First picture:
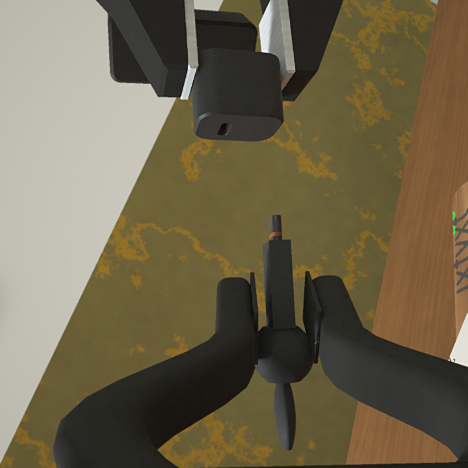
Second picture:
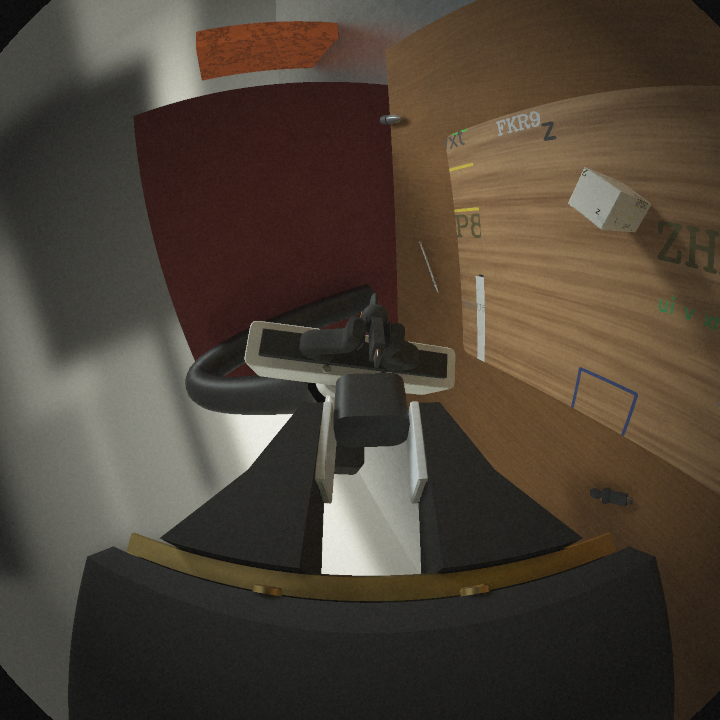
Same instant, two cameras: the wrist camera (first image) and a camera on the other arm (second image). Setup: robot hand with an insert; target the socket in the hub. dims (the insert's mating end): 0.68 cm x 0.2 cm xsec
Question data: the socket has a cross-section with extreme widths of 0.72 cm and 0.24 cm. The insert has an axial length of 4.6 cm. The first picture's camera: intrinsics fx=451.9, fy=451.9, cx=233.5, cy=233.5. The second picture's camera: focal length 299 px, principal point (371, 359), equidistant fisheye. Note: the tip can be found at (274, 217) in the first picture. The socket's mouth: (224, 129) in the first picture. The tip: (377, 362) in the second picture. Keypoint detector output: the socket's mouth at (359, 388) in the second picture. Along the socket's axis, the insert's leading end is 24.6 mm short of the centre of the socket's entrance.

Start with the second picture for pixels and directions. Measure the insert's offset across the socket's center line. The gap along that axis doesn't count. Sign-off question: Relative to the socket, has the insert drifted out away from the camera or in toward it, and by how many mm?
Out away from the camera, 12.3 mm
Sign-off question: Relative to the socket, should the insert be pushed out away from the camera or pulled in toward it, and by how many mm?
In toward the camera, 12.3 mm
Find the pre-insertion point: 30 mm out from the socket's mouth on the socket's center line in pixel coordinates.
(359, 330)
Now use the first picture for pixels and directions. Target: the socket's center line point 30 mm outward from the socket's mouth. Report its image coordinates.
(230, 251)
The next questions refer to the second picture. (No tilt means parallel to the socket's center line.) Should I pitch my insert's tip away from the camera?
No.
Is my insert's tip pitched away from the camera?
Yes.
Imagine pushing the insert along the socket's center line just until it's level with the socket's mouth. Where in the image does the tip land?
(381, 411)
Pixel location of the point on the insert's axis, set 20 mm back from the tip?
(375, 330)
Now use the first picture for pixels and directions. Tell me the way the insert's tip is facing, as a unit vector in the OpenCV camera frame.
[-0.04, -0.99, 0.13]
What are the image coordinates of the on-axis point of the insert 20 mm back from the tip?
(279, 313)
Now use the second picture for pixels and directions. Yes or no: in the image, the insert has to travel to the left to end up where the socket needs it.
Yes
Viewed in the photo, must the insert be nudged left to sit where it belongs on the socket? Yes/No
Yes
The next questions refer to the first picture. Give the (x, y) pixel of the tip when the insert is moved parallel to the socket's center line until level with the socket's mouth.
(267, 108)
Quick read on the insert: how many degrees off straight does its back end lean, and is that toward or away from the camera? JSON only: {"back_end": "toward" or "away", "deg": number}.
{"back_end": "away", "deg": 3}
